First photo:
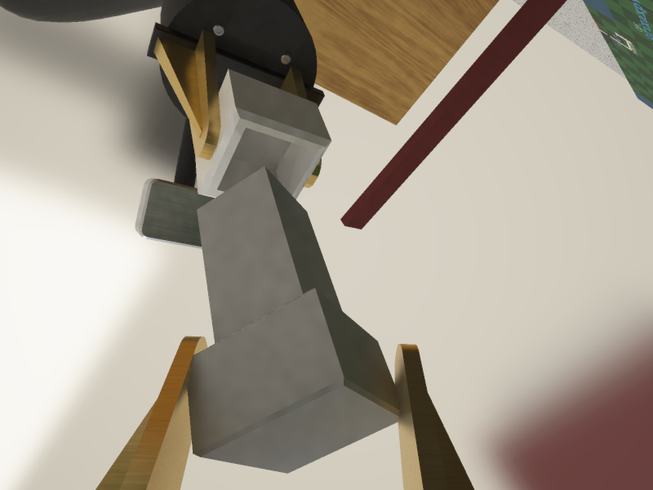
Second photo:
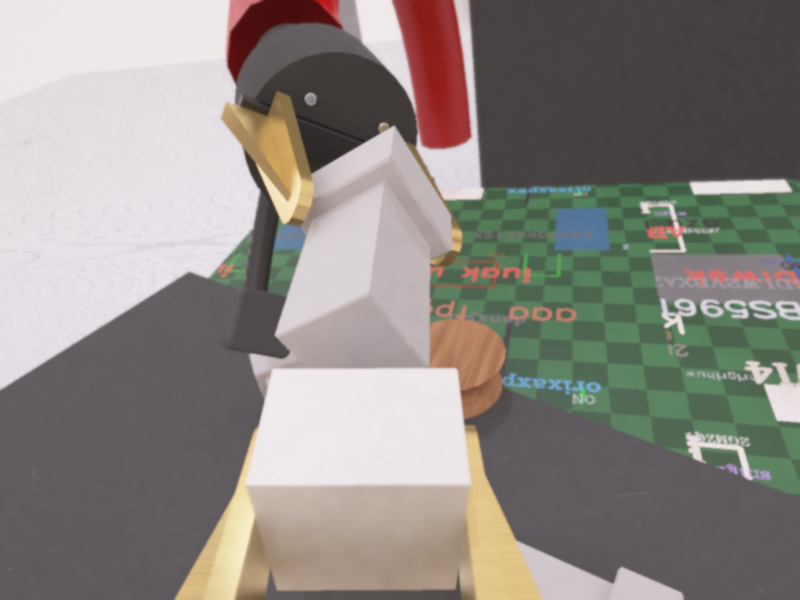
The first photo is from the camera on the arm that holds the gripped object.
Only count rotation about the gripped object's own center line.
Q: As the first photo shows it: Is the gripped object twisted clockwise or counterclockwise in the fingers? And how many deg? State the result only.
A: 30° counterclockwise
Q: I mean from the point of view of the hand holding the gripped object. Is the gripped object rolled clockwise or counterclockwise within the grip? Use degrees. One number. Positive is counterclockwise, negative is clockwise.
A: 30
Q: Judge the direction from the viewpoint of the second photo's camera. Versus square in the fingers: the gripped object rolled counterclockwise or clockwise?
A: clockwise
